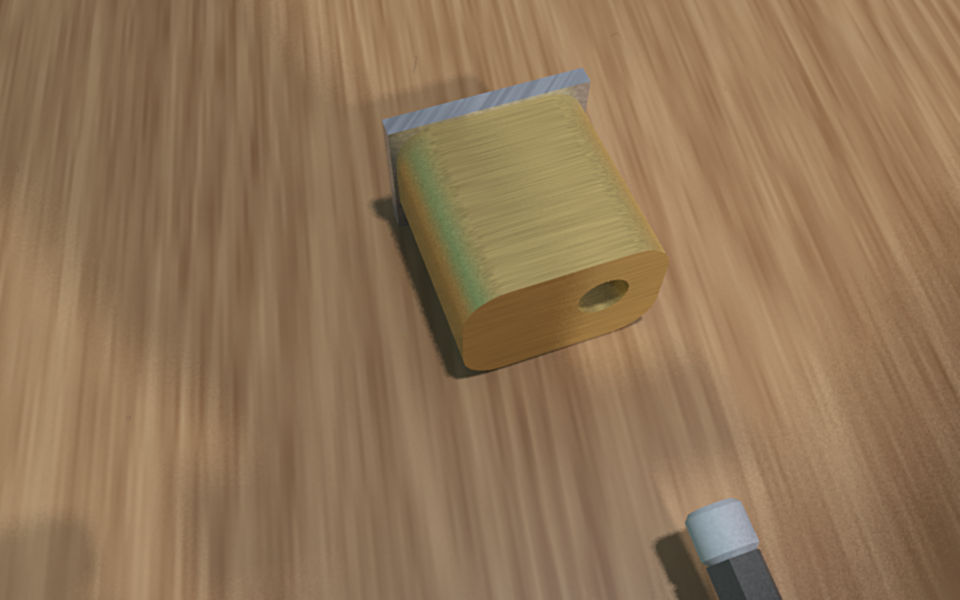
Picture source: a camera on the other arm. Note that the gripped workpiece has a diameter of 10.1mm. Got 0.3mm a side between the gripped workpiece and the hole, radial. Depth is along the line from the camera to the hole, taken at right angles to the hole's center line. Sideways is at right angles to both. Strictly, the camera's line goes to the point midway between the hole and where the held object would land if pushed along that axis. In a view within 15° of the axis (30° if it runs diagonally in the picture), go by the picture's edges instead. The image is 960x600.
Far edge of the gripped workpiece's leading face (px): (711, 508)
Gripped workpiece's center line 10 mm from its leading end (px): (735, 565)
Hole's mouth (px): (603, 296)
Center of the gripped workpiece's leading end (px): (710, 506)
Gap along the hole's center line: 44.2 mm
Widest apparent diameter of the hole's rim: 56 px
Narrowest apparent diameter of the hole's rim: 24 px
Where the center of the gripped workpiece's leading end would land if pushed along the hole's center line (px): (602, 296)
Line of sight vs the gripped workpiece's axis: 85°
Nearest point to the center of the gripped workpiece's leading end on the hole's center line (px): (711, 506)
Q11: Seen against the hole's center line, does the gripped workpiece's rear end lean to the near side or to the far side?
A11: Far side
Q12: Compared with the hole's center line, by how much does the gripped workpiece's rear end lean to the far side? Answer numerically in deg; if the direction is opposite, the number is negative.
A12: 5
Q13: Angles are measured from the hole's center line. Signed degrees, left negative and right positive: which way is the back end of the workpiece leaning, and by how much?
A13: -4°
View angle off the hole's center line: 64°
